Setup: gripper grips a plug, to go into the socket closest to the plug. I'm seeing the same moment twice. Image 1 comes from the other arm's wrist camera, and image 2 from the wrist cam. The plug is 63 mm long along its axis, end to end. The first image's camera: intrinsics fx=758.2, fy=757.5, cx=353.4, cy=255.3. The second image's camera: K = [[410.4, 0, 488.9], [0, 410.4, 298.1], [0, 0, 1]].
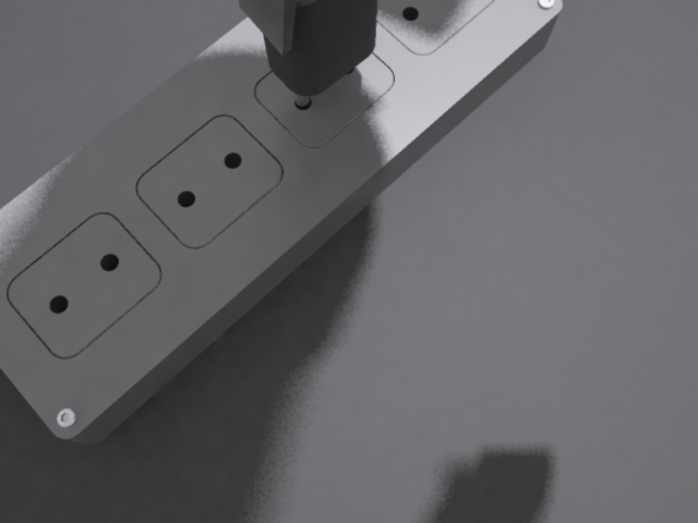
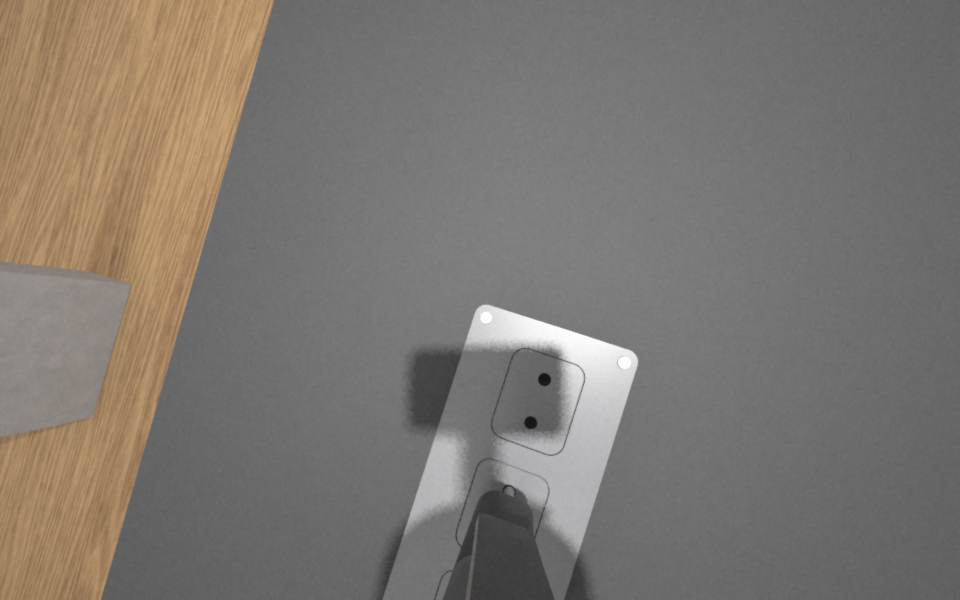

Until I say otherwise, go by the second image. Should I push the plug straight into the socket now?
No. Turn the plug 2 degrees counterclockwise, as seen from its back end. Then push it straight in.
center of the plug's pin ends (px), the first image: (324, 83)
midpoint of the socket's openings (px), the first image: (324, 84)
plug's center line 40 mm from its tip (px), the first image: (319, 8)
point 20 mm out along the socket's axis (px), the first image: (322, 50)
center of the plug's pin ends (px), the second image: (501, 512)
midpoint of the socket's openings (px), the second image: (501, 513)
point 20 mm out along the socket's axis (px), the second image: (496, 537)
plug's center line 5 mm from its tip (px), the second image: (500, 518)
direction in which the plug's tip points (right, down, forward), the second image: [0.12, 0.06, 0.99]
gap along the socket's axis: 0.2 mm
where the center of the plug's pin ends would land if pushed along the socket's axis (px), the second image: (501, 512)
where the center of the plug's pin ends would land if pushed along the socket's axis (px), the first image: (324, 84)
